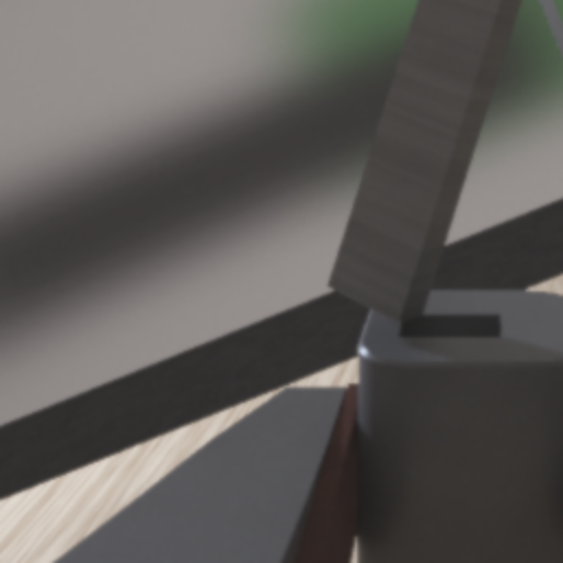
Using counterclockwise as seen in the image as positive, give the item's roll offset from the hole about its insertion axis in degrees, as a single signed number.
-25
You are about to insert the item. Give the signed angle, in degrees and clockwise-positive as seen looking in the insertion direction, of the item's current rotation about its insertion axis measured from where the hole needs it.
+25°
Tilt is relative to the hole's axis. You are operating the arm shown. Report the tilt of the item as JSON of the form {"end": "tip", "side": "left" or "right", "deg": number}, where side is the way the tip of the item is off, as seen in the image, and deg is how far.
{"end": "tip", "side": "left", "deg": 18}
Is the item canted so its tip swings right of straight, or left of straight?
Left
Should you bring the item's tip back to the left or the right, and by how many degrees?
The right, 18°
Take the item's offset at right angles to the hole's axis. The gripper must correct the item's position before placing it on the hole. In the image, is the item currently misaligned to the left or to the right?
To the left
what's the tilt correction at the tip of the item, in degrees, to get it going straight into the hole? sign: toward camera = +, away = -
+2°
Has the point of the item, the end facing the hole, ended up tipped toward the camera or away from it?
Away from it
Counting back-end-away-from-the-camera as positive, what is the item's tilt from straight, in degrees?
-2 degrees
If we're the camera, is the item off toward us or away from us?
away from us
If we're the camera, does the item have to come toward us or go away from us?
toward us
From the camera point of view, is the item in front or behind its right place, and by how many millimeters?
Behind, 3 mm
